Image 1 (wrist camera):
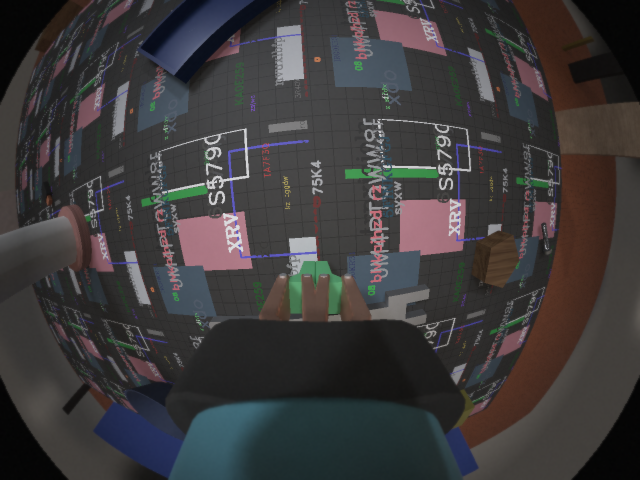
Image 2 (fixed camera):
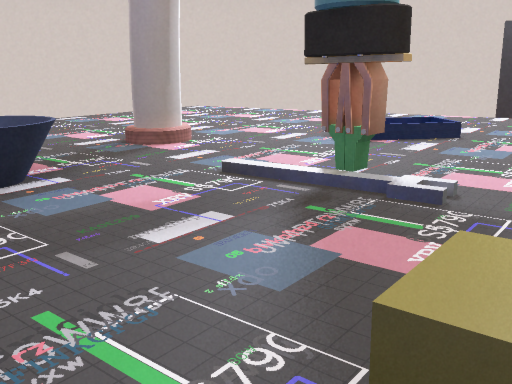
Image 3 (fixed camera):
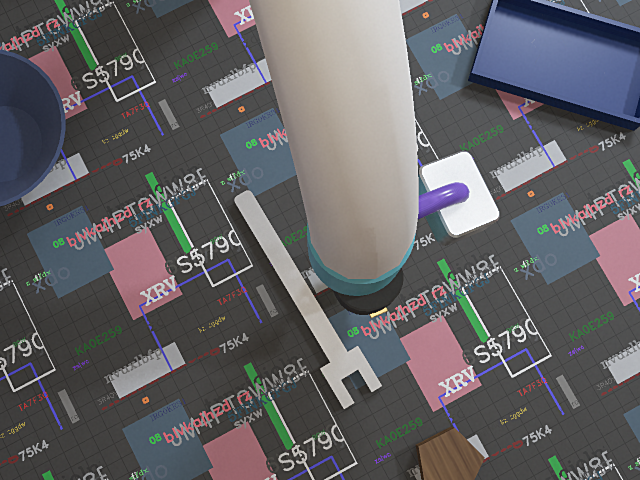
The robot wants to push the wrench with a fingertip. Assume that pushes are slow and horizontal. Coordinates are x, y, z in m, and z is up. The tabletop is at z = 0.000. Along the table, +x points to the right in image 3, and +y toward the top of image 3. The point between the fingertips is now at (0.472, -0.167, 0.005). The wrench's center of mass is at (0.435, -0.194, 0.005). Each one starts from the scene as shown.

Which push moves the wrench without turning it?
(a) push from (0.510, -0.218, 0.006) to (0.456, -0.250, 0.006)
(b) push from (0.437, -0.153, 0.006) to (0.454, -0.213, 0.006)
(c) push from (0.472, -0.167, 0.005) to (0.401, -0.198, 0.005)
(b)

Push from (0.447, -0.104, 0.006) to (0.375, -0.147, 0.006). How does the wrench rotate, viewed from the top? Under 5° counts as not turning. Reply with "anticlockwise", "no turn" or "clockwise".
anticlockwise

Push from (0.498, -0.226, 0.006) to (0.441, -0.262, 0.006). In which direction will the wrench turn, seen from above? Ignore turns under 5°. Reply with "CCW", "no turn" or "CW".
CW
